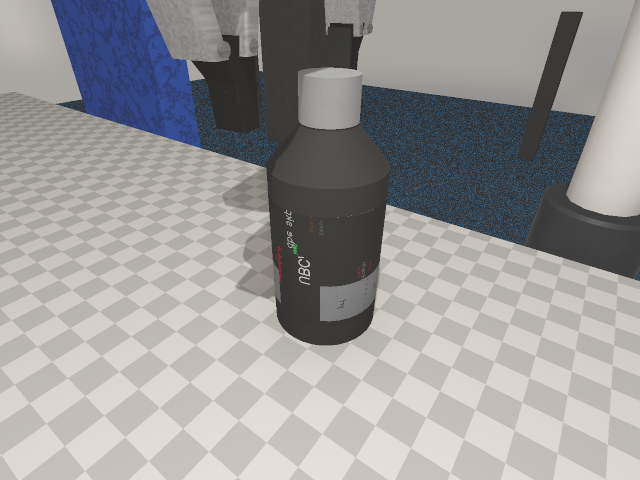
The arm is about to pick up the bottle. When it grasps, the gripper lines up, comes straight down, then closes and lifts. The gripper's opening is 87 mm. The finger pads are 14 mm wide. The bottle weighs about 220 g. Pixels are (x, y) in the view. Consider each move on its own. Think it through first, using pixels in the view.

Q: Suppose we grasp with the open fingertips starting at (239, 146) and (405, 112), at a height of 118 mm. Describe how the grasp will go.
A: Way in: clear.
The fingers overlap it by 18 mm from their tips.
They meet a corner or a slope.
That's too steep for friction to hold.
Answer: It slips out as the fingers close.

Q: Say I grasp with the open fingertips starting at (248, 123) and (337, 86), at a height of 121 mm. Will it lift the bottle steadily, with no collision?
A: Way in: clear.
The fingers overlap it by 15 mm from their tips.
They only catch its edge, so the first finger pushes it aside.
Answer: No

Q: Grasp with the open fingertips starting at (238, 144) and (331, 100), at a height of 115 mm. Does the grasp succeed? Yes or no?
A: Way in: clear.
The fingers overlap it by 22 mm from their tips.
They meet a corner or a slope.
That's too steep for friction to hold.
Answer: No

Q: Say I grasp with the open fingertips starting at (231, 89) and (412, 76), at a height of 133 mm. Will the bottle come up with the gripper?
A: Way in: clear.
The fingers overlap it by 4 mm from their tips.
Width at the pads: 27 mm
Once gripped, the pads press on it head-on.
Weight: about 220 g
Center of mass: (326, 231), 1 mm horizontally from the middle of where it's gripped
The pads can hold that.
Answer: Yes

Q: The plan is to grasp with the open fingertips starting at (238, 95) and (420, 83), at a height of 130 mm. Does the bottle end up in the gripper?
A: Way in: clear.
The fingers overlap it by 7 mm from their tips.
Width at the pads: 27 mm
Once gripped, the pads press on it head-on.
Weight: about 220 g
Center of mass: (326, 231), 2 mm horizontally from the middle of where it's gripped
The pads can hold that.
Answer: Yes
